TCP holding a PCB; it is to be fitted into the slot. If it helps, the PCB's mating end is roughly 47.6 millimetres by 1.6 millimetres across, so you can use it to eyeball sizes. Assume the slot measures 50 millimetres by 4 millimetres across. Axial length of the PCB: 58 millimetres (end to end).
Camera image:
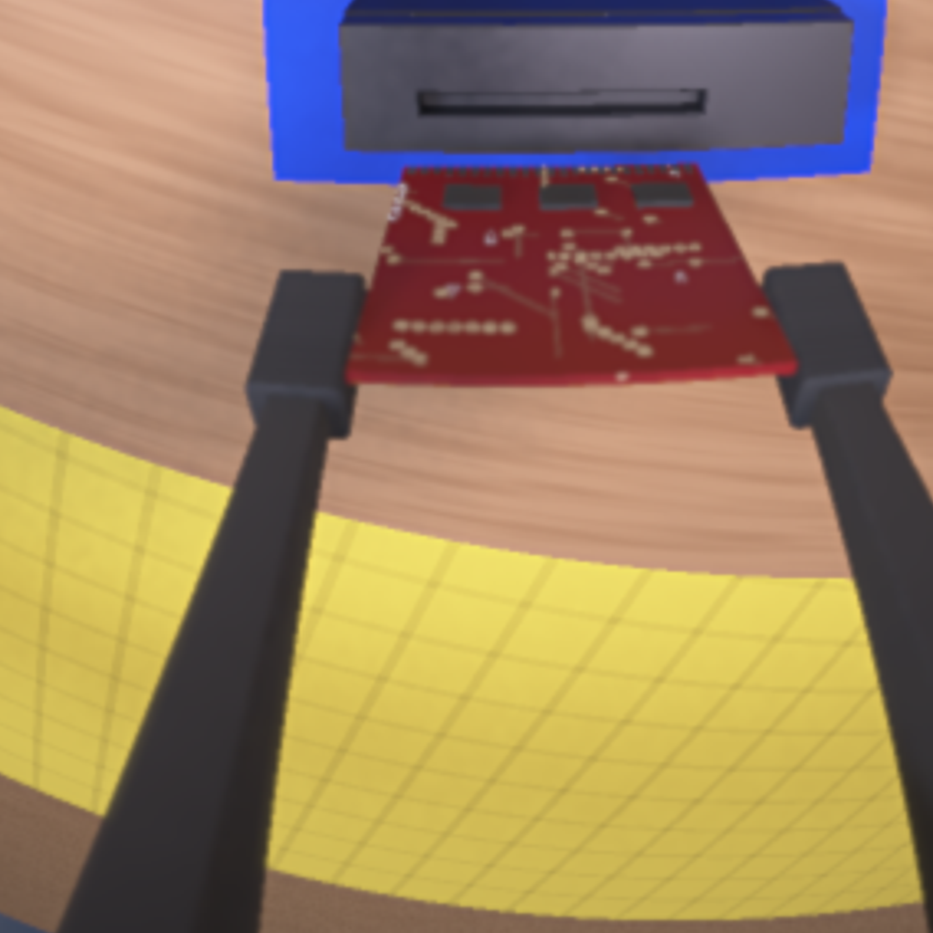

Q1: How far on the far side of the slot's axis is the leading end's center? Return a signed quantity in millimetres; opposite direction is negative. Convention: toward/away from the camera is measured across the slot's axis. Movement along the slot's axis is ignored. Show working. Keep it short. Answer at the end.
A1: Leading end at (551, 170), slot at (563, 104)
Gap along the axis ≈ 13.9 mm
Pushed straight in, it lands at (548, 139)
Its miss has a component of 32.0 px further from the camera
Scale that way ≈ 5.34 px/mm
Offset = 32.0 / 5.34 = 6.0 mm
So: 6.0

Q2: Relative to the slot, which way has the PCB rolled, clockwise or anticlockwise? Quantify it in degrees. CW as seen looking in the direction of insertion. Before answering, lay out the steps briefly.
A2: Across its leading end, its midline runs from (406, 169) to (694, 166)
Matched to the slot, that would run from (406, 169) to (694, 166)
So it's rolled about 0°
So: 0 deg

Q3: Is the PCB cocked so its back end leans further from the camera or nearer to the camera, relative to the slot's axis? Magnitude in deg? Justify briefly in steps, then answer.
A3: If it were straight, the PCB would be seen about 23° from end-on
It's seen about 23° from end-on
Its back end leans 23 - 23 = 0°
So: 0 deg
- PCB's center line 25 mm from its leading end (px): (559, 240)
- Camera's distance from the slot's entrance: 16.1 cm
